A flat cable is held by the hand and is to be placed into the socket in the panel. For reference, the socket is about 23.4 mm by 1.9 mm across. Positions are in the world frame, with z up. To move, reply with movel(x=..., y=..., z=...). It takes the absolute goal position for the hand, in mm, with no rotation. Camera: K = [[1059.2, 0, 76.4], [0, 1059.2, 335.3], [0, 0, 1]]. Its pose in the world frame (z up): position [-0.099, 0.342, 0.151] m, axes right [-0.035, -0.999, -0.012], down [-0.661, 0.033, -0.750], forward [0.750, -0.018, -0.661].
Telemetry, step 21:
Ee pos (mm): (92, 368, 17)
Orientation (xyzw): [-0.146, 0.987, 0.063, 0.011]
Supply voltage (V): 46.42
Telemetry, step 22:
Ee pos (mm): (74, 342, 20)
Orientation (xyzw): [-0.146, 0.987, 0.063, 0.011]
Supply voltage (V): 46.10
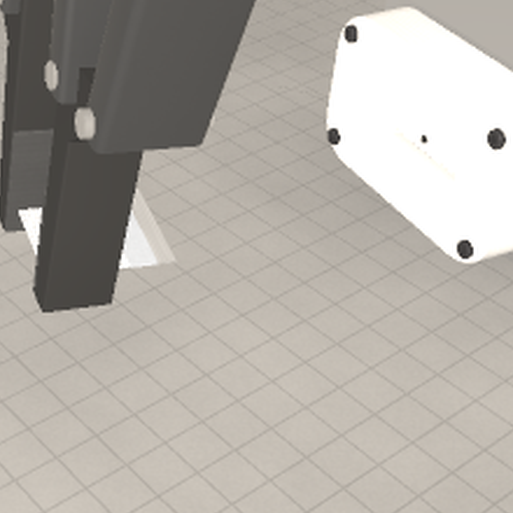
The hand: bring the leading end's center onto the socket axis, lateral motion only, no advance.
movel(x=77, y=343, z=18)

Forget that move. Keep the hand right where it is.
movel(x=74, y=342, z=20)

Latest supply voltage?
46.10 V
